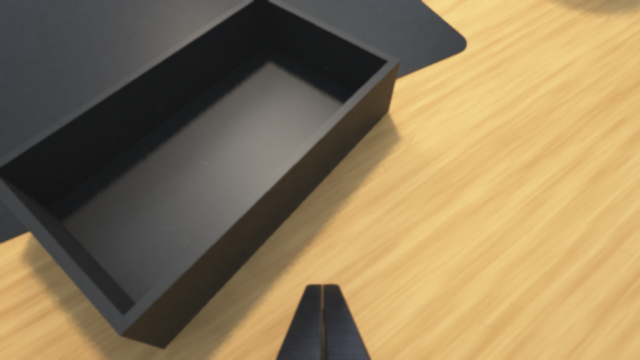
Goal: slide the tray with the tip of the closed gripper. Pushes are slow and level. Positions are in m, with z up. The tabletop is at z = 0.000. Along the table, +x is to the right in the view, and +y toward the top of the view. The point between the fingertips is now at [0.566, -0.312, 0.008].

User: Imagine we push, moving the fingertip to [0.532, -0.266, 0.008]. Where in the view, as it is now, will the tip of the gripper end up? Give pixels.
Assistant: [248, 186]

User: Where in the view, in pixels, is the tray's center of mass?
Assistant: [223, 143]

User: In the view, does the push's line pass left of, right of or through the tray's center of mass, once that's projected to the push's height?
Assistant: Through it

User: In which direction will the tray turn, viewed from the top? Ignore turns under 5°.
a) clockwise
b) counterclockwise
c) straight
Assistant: c
